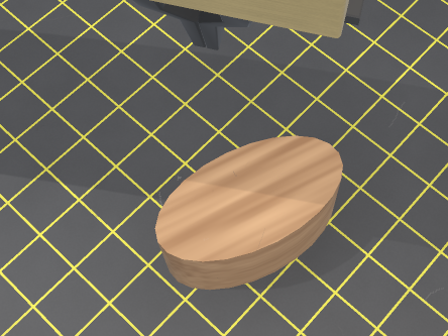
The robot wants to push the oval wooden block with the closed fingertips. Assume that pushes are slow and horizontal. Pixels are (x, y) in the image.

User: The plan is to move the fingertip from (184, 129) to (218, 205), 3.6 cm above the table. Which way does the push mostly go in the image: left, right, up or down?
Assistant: down

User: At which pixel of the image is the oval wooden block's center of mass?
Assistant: (251, 214)

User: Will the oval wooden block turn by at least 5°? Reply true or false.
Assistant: true
